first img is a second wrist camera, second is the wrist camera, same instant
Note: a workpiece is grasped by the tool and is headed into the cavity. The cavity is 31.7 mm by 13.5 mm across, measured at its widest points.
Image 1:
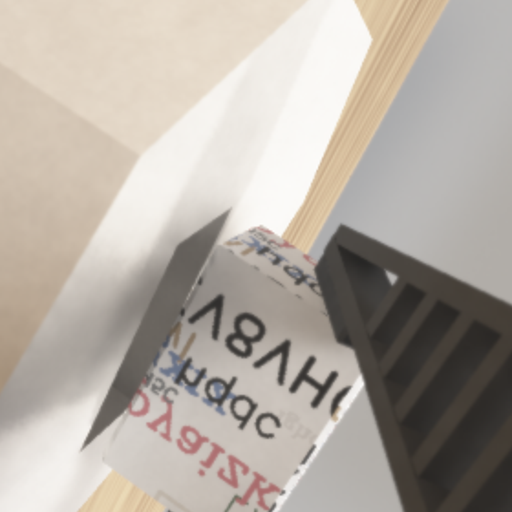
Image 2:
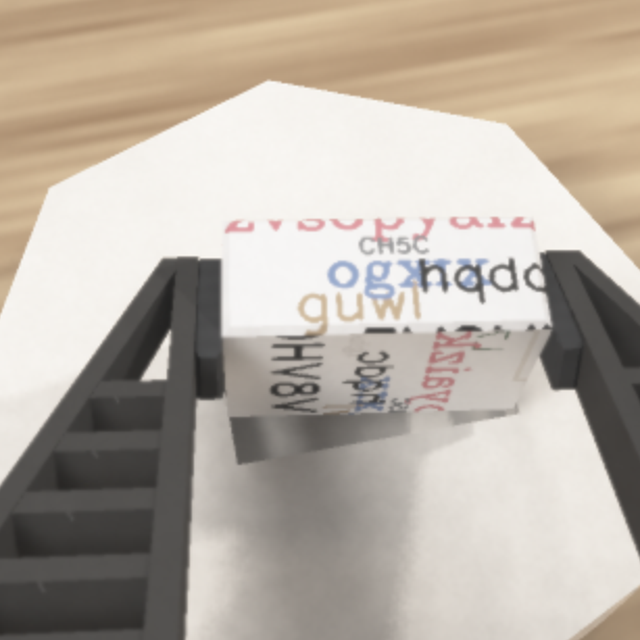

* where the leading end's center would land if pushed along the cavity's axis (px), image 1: (159, 328)
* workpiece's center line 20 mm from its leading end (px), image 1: (319, 439)
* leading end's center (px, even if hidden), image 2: (367, 362)
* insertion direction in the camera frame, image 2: [-0.06, 0.52, 0.85]
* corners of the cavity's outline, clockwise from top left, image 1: (177, 244), (233, 206), (135, 402), (78, 453)
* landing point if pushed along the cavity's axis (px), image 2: (365, 371)
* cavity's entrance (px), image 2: (368, 382)
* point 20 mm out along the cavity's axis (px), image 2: (384, 298)
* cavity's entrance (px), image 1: (153, 333)
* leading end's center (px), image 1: (176, 340)
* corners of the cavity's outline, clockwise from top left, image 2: (217, 352), (487, 307), (520, 413), (237, 465)
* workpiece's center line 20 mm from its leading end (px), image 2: (384, 273)

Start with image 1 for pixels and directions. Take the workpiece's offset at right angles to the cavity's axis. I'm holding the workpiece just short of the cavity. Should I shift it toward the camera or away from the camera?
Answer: I should shift it toward the camera.

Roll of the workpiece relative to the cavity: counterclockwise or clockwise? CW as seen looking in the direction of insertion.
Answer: clockwise

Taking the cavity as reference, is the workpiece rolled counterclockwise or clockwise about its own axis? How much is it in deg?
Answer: clockwise, 9°

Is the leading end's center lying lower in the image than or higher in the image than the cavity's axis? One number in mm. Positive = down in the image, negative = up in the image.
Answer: -1

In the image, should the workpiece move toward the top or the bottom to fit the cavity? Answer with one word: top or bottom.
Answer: bottom

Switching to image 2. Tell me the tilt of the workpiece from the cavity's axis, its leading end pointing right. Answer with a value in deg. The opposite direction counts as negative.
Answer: 0
